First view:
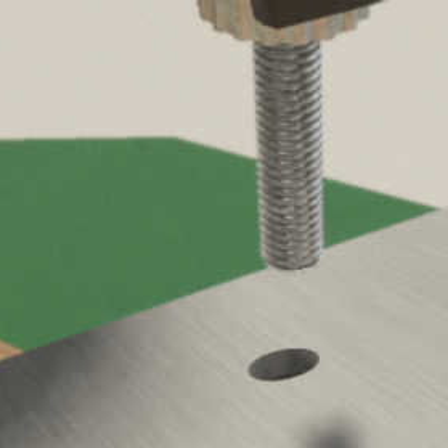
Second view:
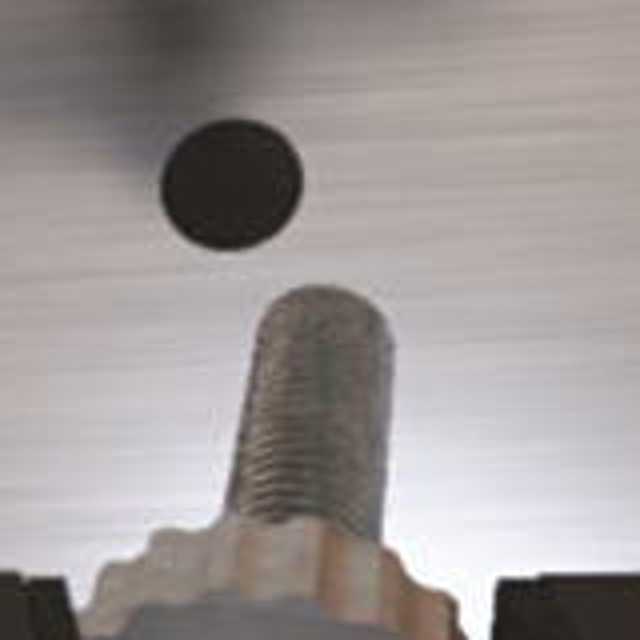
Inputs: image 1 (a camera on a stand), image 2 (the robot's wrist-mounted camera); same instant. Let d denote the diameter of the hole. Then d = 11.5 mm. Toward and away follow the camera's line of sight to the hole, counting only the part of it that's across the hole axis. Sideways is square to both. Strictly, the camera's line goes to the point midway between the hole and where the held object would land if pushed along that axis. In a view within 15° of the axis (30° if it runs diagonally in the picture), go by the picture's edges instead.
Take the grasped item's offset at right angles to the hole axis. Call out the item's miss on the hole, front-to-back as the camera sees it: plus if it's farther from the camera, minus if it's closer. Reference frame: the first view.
+5.5 mm

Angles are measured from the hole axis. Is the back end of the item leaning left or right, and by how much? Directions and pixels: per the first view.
Right, 7.5°

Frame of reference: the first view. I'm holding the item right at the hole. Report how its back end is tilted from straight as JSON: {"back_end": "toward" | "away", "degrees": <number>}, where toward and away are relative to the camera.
{"back_end": "toward", "degrees": 16.4}

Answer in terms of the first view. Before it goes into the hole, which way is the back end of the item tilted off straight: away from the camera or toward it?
The back end is tilted 16.4° toward the camera.

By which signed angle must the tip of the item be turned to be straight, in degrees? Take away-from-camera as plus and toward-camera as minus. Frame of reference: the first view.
-16.4°

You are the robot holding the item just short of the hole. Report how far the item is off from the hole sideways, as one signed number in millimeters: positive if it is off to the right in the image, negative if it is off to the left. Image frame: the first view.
+4.6 mm
